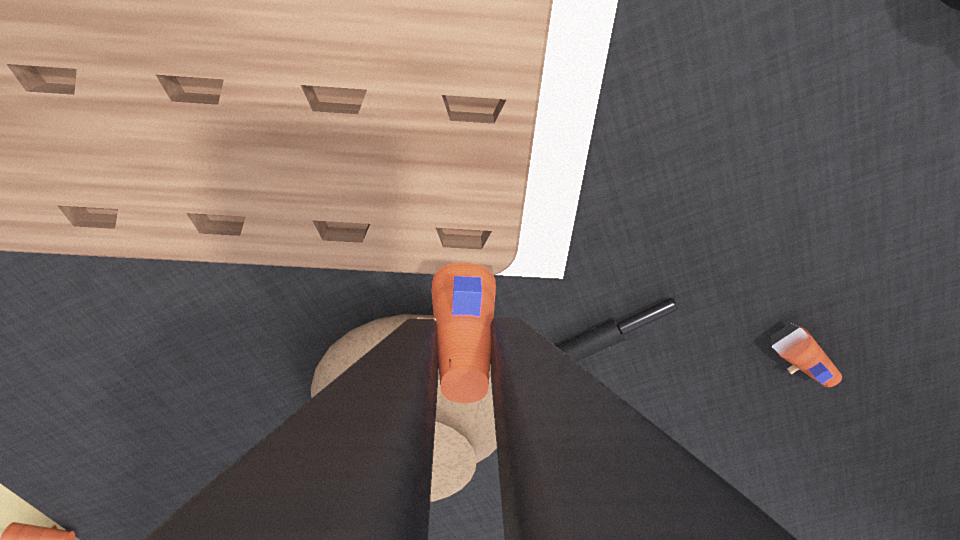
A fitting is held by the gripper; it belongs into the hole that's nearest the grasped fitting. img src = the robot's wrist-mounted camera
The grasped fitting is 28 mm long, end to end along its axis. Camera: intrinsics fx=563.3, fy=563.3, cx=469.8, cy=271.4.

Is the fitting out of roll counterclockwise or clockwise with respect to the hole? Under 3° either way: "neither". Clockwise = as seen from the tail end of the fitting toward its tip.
neither
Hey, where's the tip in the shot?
(463, 271)
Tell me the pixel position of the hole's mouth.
(463, 238)
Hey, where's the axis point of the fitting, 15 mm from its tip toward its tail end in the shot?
(464, 325)
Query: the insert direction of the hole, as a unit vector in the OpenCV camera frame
[-0.02, -0.55, 0.84]
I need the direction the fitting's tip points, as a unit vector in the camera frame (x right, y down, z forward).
[-0.02, -0.55, 0.84]
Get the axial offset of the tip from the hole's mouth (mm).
11.7
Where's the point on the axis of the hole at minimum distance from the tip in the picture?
(463, 272)
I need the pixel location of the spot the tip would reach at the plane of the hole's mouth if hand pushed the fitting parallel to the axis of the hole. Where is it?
(463, 238)
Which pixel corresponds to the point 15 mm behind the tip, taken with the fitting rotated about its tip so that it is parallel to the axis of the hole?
(464, 325)
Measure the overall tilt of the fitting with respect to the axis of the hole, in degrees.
0
